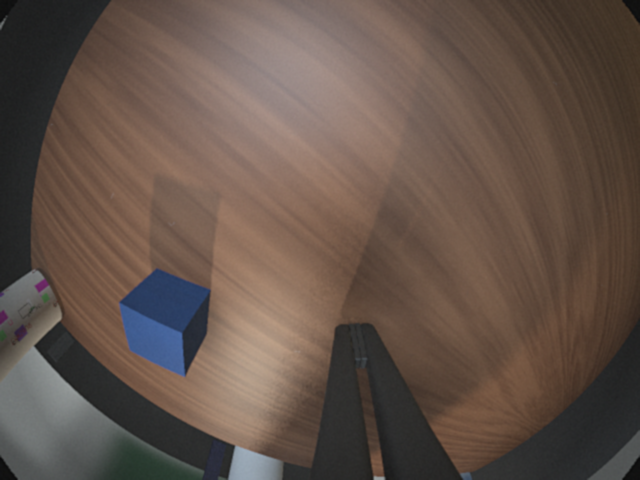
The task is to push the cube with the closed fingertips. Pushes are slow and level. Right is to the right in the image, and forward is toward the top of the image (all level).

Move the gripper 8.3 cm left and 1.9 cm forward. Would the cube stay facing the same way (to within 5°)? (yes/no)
no

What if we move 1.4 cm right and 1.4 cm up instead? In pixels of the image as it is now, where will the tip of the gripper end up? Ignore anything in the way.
(388, 345)
